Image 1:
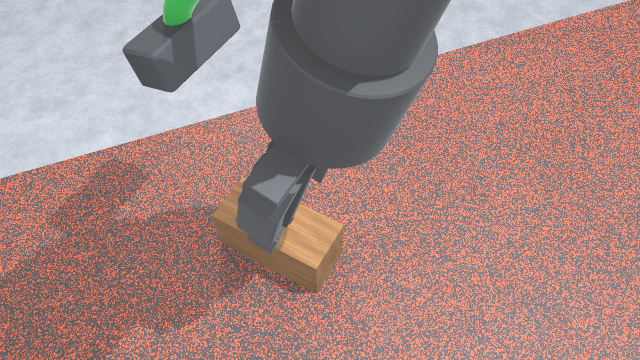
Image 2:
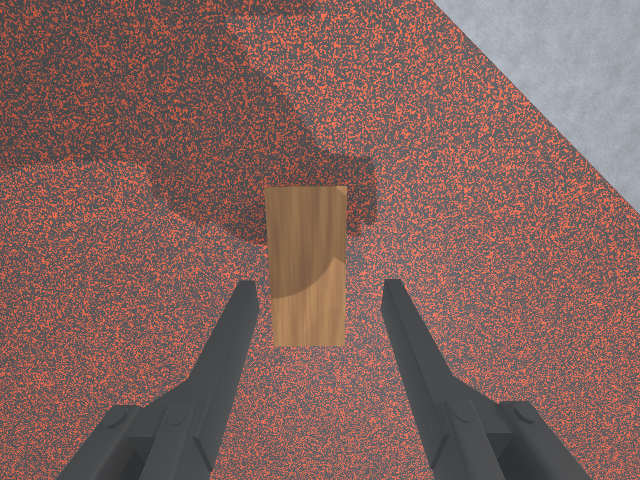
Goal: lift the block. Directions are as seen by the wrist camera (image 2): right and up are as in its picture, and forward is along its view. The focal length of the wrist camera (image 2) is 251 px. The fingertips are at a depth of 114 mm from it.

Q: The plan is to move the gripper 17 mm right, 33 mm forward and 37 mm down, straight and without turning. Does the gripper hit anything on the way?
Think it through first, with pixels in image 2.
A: Path of the gripper's tip: (319, 296) to (348, 347)
Height above the table: 54 mm to 31 mm
After 27 mm, a finger hits the block at (273, 338).
Answer: Yes.
